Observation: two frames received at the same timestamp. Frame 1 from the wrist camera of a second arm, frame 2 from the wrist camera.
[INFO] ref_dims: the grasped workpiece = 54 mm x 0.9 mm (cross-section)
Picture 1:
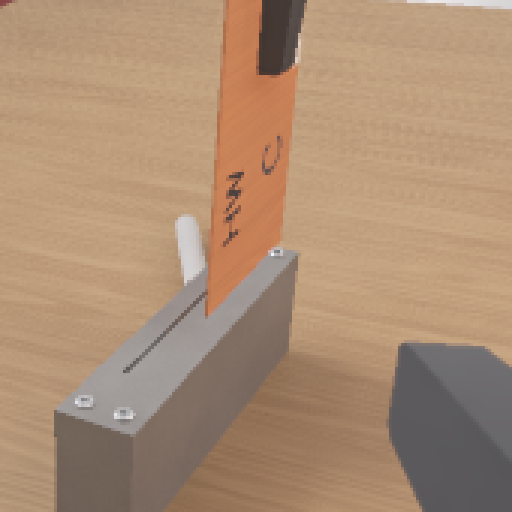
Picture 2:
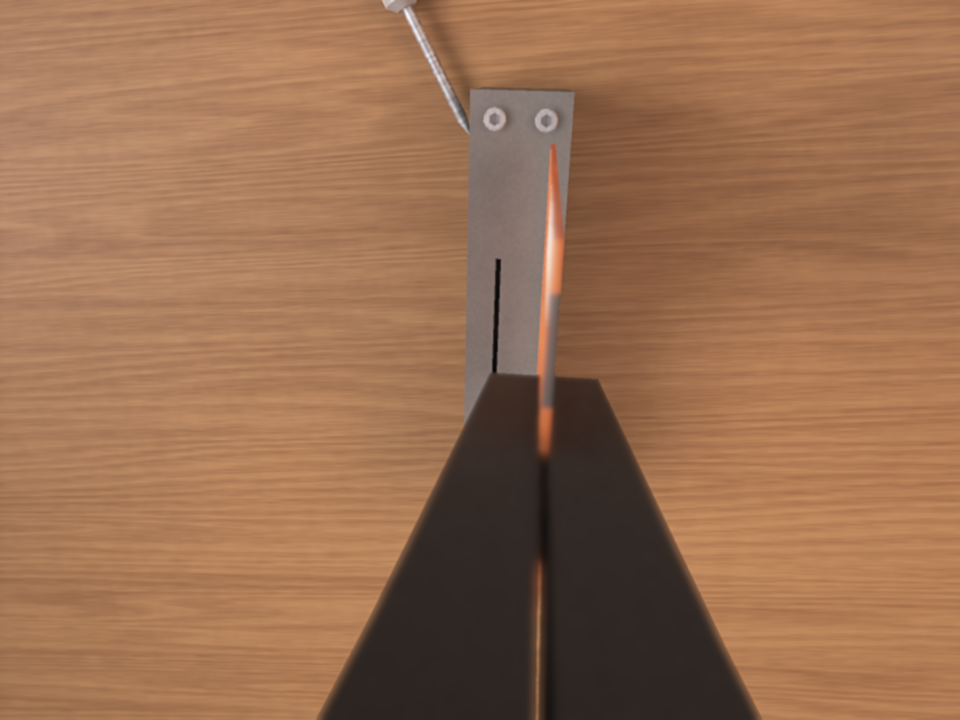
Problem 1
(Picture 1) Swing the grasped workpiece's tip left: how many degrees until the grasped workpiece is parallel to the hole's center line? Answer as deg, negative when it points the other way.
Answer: 0.1

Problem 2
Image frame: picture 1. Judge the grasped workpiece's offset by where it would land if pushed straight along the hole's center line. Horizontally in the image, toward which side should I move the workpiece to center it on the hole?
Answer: The left.

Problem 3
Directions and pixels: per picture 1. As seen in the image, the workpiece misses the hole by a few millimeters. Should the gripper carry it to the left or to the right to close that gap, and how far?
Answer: To the left, 19.0 mm

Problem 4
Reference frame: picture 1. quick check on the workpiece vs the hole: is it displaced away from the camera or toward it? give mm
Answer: away from the camera, 19.7 mm

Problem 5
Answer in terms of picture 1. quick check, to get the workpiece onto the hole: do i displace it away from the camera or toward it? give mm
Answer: toward the camera, 19.7 mm

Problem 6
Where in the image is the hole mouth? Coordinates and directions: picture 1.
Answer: x=171, y=326

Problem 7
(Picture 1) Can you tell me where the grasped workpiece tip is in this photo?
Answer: x=245, y=276

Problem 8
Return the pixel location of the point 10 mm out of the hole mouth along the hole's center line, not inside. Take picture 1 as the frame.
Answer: x=173, y=294

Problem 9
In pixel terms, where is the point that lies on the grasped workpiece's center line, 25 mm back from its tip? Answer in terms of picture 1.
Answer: x=252, y=193

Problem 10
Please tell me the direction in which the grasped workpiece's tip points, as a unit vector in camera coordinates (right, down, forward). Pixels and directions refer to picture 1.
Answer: [0.02, 0.88, 0.48]

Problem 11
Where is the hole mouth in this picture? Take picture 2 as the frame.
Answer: x=494, y=372

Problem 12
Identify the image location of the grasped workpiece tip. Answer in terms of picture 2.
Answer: x=545, y=277

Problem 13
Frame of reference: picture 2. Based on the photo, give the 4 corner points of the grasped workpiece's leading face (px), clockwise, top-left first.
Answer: x=550, y=150, x=555, y=150, x=540, y=388, x=536, y=388

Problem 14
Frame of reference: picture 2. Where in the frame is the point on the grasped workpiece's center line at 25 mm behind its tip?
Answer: x=544, y=315

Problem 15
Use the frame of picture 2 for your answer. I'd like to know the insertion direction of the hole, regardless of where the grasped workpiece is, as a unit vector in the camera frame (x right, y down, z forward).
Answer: [0.09, -0.37, 0.92]

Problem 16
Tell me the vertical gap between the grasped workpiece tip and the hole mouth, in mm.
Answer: 6.7

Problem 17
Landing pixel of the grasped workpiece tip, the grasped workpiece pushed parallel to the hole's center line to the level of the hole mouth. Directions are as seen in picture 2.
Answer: x=545, y=269

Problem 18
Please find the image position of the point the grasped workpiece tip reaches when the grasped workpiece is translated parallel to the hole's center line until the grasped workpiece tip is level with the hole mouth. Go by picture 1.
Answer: x=243, y=297
